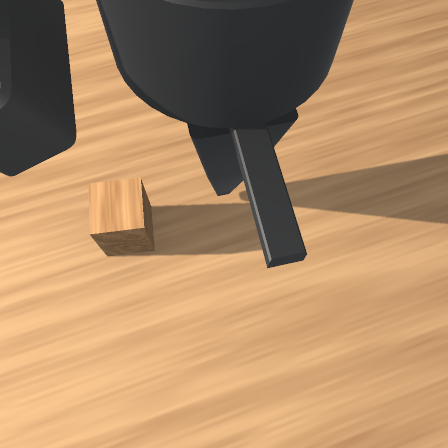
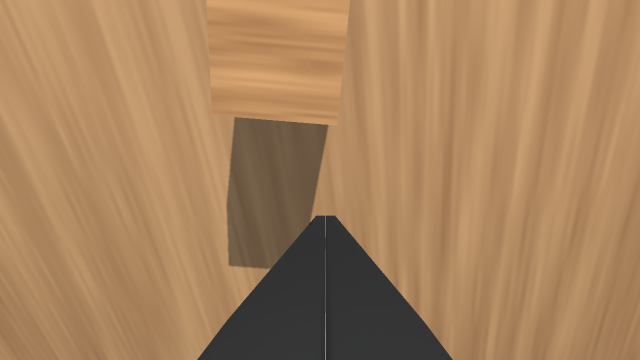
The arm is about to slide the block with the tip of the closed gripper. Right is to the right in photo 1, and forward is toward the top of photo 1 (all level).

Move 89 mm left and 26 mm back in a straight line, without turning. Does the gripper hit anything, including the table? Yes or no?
Yes
